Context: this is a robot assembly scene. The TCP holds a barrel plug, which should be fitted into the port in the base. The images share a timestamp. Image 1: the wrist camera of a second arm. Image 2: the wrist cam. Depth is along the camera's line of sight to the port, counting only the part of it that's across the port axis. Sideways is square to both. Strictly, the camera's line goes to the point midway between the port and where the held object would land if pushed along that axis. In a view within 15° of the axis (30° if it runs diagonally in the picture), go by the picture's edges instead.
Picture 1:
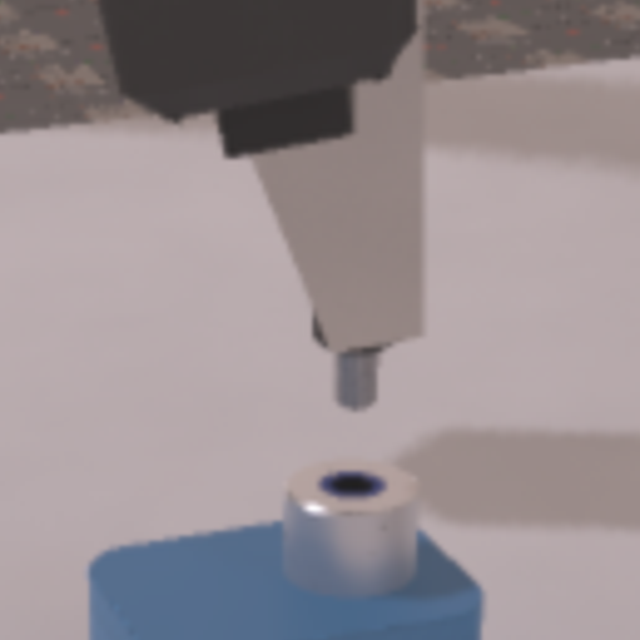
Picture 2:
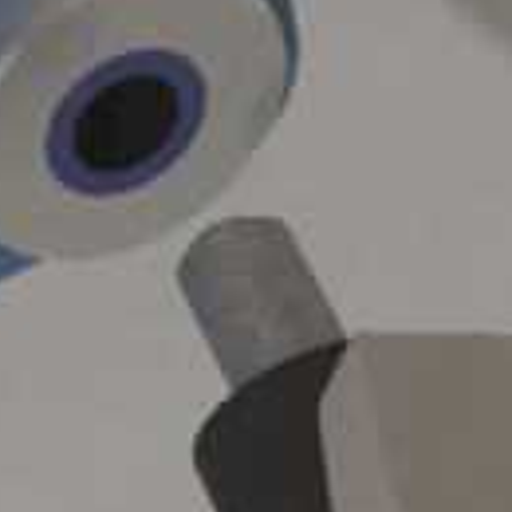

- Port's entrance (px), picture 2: (125,124)
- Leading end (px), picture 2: (226,244)
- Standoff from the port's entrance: 12 mm
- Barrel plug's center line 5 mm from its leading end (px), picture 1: (356,369)
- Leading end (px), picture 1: (355,402)
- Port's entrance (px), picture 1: (352,485)
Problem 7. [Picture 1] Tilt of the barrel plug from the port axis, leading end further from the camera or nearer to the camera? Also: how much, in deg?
Further, 13°
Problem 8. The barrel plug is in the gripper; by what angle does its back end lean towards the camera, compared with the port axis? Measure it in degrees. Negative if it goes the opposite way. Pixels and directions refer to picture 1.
13
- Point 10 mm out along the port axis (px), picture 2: (211,225)
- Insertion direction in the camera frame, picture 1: [0.04, 0.86, 0.51]
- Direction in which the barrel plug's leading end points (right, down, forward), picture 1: [0.09, 0.72, 0.69]
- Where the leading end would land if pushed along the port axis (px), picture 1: (352,485)
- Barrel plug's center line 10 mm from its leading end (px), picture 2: (307,400)
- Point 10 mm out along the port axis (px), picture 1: (355,413)
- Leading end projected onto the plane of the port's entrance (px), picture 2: (125,124)
